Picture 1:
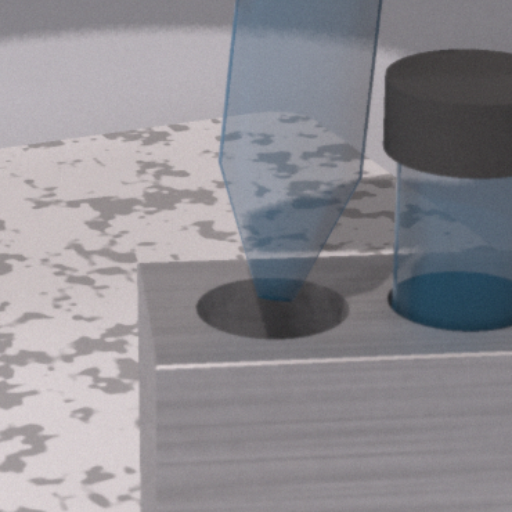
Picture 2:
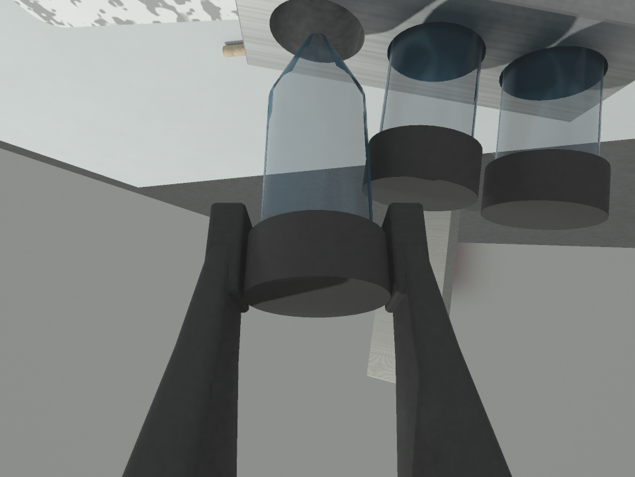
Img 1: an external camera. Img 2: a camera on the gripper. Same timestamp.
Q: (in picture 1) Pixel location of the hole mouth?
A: (272, 307)

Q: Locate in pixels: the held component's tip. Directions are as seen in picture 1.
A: (275, 298)

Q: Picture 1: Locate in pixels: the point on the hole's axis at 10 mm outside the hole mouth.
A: (273, 251)

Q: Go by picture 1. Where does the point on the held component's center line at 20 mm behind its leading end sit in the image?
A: (289, 178)

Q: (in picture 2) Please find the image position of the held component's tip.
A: (317, 42)

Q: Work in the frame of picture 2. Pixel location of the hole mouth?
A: (316, 33)

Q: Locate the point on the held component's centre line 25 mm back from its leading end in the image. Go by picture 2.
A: (317, 116)

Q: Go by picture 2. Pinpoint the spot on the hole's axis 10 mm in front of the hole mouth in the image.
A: (311, 68)

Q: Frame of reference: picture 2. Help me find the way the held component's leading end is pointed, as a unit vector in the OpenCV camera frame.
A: [0.00, -0.91, 0.41]

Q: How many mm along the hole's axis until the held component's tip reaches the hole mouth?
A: 2.0 mm

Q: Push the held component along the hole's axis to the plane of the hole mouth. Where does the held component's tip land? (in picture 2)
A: (318, 35)

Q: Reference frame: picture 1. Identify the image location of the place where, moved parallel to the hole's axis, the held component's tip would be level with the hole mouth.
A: (275, 309)

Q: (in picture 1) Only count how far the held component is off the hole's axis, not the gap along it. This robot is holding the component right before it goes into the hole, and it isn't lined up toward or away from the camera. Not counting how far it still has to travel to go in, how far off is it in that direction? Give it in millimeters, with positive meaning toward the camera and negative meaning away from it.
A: +0.7 mm

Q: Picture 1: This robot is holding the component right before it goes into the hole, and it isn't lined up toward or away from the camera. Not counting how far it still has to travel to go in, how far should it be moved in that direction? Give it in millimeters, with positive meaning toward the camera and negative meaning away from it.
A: -0.7 mm

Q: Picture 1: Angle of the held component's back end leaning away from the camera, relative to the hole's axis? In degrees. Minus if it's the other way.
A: +17

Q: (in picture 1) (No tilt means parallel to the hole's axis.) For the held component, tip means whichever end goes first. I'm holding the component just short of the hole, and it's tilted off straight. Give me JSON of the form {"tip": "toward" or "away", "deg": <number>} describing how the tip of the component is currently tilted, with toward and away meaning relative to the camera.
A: {"tip": "toward", "deg": 17}

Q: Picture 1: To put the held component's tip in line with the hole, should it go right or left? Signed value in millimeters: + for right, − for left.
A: -0.5

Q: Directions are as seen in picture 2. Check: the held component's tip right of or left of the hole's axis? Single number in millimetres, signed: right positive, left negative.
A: +0.4

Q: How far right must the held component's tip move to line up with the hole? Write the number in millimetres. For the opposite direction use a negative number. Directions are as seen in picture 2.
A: -0.4
